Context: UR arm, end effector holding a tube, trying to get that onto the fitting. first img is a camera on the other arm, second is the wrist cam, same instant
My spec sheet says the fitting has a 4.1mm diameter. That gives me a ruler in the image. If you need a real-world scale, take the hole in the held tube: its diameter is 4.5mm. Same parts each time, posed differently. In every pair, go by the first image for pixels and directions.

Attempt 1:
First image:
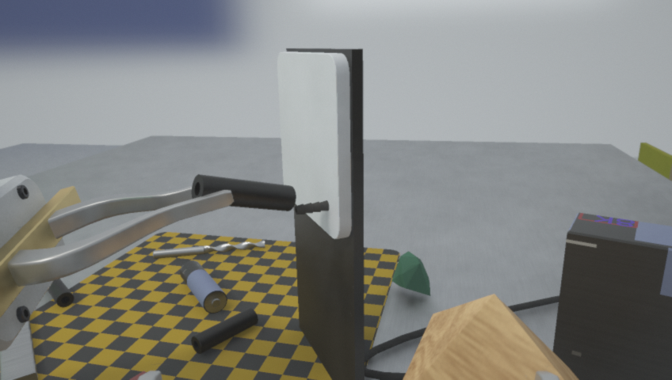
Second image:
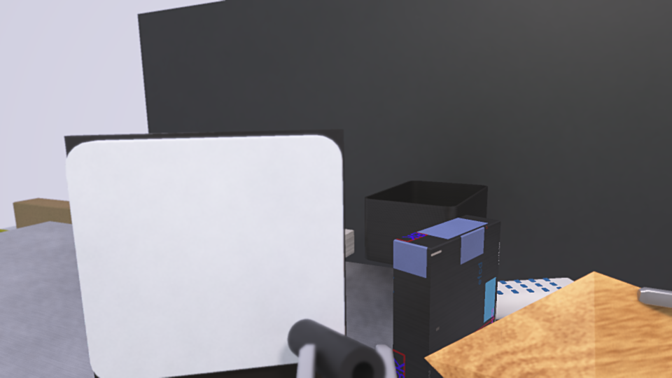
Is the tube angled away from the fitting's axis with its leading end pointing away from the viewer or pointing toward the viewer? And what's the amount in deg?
18° away
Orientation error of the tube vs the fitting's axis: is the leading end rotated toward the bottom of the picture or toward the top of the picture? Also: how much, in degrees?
11° down
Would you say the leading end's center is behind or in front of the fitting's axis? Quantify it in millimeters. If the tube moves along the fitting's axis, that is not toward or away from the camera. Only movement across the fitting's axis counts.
0.3 mm behind

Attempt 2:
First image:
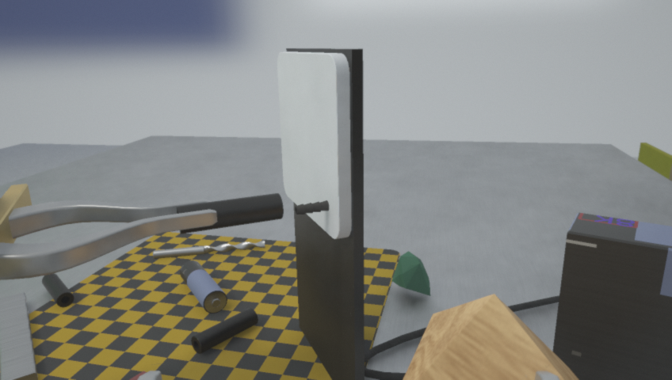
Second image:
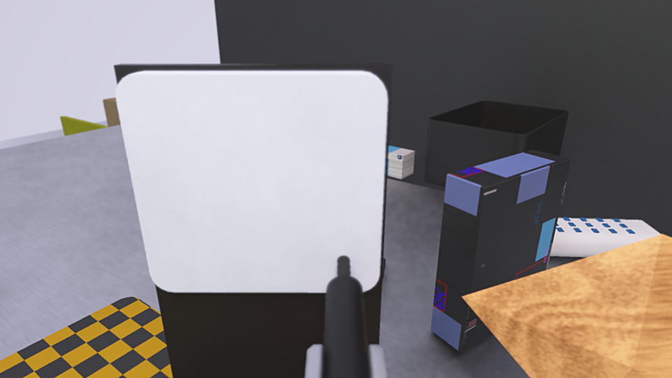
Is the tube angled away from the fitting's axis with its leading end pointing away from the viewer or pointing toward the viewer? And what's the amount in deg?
0°
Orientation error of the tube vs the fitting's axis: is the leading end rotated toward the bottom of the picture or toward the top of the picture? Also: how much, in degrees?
0°
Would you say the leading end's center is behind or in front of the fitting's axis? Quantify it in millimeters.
0.8 mm in front
